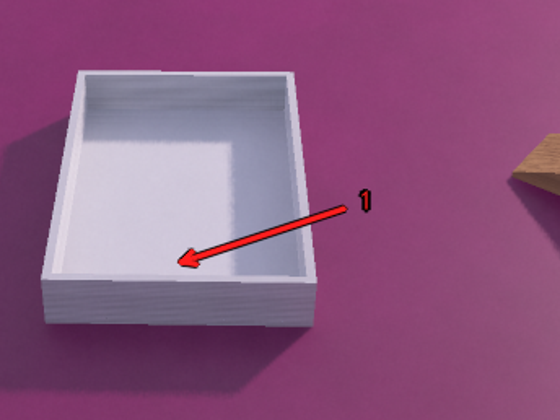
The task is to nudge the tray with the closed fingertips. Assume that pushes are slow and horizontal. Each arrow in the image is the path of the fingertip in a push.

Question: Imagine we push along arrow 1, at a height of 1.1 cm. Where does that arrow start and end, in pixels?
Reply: From (343, 208) to (181, 261)

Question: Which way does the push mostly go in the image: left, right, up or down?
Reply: left

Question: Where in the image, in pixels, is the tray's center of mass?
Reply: (182, 193)

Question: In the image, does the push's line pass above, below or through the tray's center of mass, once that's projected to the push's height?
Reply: Below it

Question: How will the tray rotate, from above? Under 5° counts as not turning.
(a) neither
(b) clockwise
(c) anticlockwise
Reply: b
